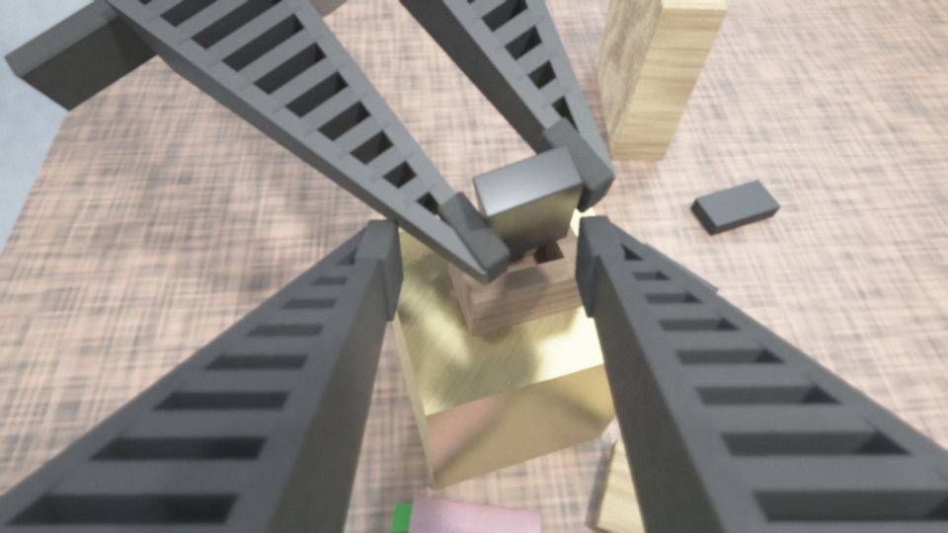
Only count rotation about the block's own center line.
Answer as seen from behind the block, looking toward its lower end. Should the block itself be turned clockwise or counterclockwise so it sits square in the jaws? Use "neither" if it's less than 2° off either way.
Counterclockwise
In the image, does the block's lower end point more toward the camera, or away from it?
Away
